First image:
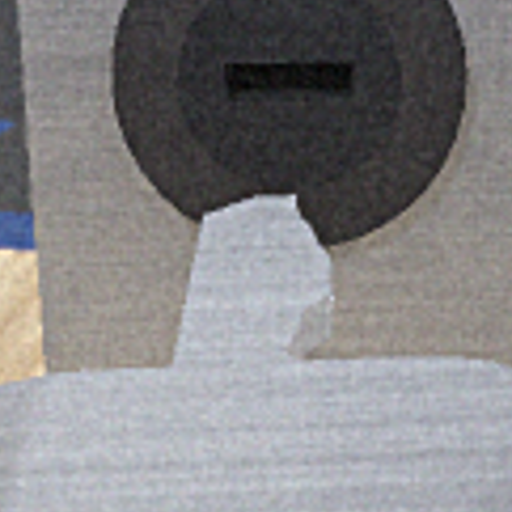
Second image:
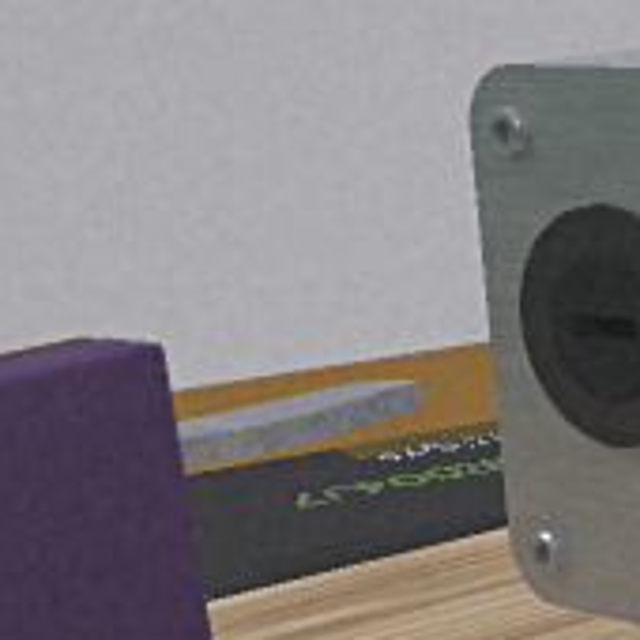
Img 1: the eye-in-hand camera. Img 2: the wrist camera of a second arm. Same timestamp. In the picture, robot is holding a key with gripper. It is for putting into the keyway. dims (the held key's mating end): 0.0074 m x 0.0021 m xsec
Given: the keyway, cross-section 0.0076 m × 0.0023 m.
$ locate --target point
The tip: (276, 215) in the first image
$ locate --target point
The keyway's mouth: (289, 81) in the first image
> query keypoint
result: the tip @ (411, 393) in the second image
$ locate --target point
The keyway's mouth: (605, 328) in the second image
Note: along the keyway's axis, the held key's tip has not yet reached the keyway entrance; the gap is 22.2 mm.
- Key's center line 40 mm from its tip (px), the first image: (239, 488)
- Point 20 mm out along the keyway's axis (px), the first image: (277, 182)
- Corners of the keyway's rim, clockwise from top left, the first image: (224, 63), (352, 61), (353, 99), (226, 101)
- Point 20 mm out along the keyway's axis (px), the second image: (430, 373)
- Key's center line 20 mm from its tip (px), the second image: (198, 444)
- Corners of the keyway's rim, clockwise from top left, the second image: (573, 311), (636, 319), (638, 346), (575, 338)
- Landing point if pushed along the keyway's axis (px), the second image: (606, 342)
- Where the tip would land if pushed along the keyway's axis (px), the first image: (290, 100)
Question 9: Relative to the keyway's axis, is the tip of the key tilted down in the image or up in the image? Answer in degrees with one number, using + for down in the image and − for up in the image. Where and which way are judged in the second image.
1.1
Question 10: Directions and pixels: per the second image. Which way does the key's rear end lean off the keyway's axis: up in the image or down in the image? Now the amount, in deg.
Up, 1.1 degrees
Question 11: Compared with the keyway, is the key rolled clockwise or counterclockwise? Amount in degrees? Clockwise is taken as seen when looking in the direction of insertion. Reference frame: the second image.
Counterclockwise, 1.6 degrees
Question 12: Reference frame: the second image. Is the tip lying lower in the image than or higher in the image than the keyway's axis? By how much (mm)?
Lower, 1 mm
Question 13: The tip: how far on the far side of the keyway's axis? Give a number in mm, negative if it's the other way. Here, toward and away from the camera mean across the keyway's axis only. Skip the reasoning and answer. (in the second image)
0
